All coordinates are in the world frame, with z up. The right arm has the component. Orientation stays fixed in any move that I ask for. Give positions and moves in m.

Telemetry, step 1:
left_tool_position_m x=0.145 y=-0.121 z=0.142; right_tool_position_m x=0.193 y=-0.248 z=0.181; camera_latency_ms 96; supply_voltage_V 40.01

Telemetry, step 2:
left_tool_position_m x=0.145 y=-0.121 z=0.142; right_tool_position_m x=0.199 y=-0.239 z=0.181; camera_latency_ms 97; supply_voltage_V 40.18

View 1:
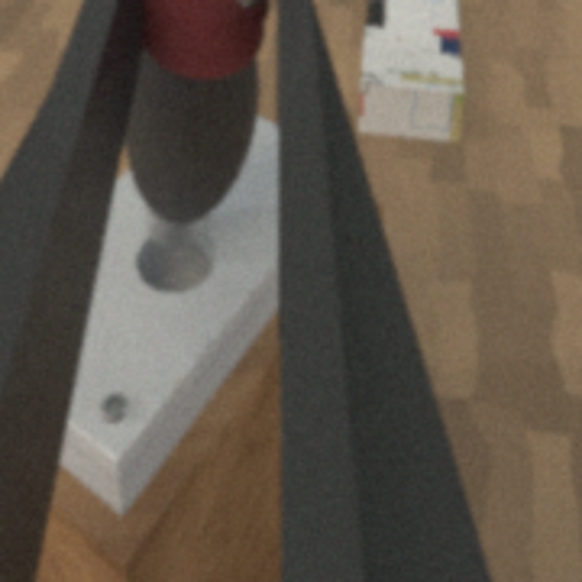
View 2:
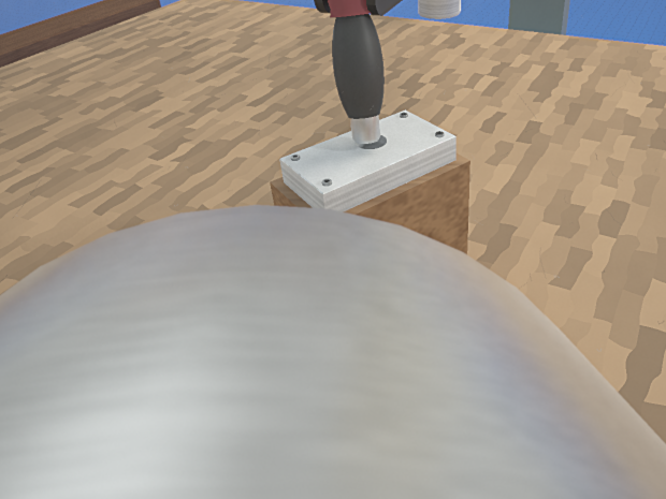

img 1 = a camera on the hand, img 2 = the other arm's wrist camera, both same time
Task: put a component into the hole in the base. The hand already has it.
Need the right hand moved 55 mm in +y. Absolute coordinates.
x=0.199 y=-0.184 z=0.181

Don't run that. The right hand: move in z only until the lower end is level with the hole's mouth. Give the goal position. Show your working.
Now at x=0.199 y=-0.239 z=0.181
Move by x=0.000 y=0.000 z=-0.003
x: 0.199 + 0.000 = 0.199
y: -0.239 + 0.000 = -0.239
z: 0.181 - 0.003 = 0.178
So: x=0.199 y=-0.239 z=0.178
